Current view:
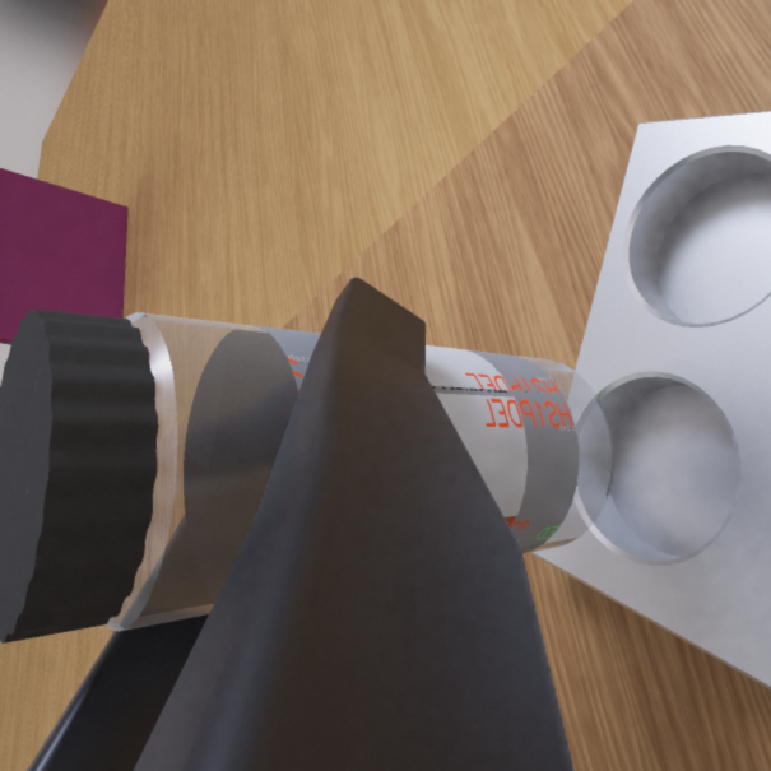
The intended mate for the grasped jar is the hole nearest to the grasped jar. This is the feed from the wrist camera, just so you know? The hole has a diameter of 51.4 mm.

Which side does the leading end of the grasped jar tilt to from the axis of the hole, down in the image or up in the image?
up

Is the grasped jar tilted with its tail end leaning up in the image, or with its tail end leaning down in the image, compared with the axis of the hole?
down

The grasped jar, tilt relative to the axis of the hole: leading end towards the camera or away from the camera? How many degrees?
towards, 0.8°

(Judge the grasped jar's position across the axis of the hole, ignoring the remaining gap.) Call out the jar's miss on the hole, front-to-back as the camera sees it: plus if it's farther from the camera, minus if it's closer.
+8.9 mm

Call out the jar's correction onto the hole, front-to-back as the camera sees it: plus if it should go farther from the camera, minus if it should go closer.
-8.9 mm
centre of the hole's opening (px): [645, 465]
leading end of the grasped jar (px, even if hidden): [540, 451]
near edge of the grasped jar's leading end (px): [611, 459]
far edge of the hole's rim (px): [572, 456]
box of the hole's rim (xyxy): [572, 376, 734, 560]
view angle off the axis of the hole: 30.2°
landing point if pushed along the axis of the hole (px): [618, 460]
